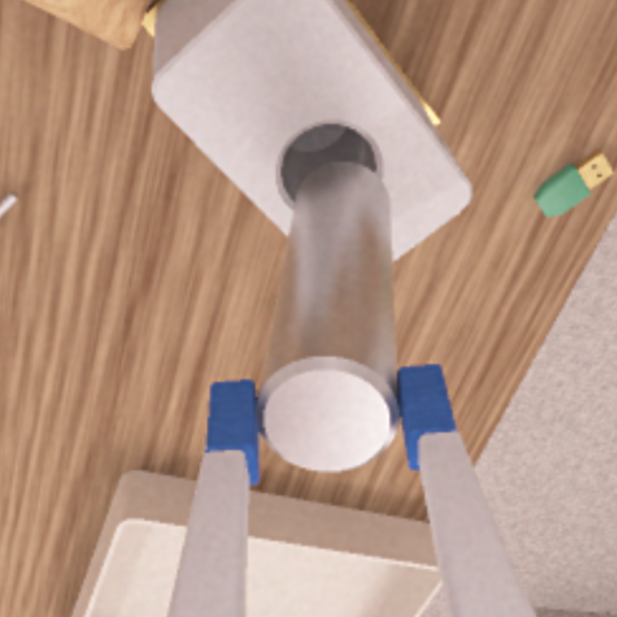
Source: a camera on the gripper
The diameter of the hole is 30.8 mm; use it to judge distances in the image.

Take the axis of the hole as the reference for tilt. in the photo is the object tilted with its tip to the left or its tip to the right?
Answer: right
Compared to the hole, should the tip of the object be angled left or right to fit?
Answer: Left.
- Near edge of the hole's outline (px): (315, 129)
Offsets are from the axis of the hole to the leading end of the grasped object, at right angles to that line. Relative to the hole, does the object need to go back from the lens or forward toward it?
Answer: Forward toward the lens, 10 mm.
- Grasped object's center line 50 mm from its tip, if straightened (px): (371, 289)
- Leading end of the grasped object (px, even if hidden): (343, 205)
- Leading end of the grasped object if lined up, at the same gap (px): (332, 180)
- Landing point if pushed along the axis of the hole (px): (340, 198)
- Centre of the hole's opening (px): (329, 173)
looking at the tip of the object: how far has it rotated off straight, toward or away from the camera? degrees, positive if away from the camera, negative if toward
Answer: +7°
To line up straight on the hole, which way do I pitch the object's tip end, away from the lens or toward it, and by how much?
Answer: Toward the lens, 7°
